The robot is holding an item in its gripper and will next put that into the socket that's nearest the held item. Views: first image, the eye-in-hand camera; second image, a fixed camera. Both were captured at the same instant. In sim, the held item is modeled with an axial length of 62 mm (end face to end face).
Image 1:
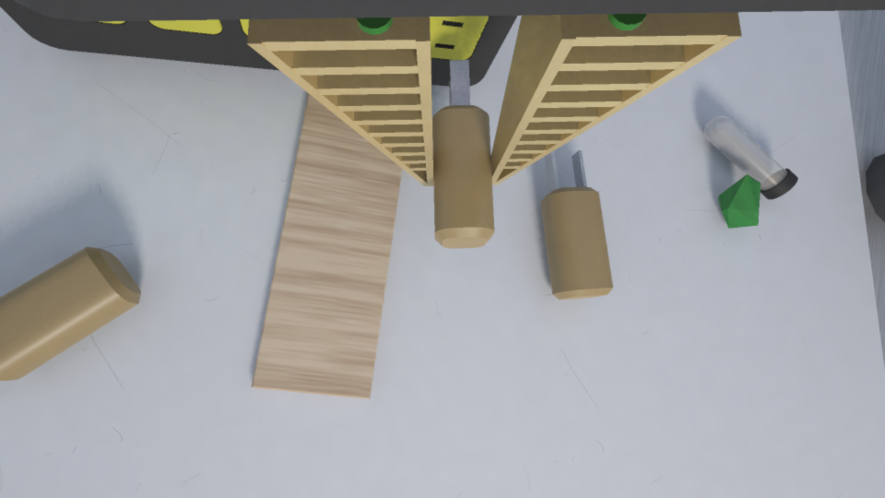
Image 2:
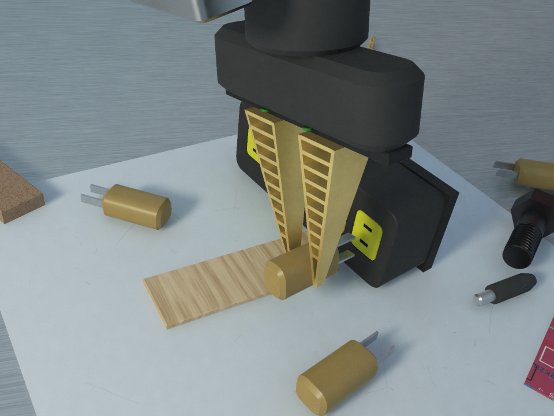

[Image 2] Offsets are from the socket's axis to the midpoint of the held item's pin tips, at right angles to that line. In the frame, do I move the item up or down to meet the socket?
up

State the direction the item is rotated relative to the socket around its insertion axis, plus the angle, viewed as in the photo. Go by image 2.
counterclockwise, 11.6°

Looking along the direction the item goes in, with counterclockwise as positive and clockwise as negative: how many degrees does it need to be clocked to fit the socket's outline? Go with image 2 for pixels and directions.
-11.6°

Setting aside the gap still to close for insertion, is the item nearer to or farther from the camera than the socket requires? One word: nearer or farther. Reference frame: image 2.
nearer

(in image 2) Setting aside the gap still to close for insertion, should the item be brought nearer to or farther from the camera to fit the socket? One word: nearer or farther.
farther
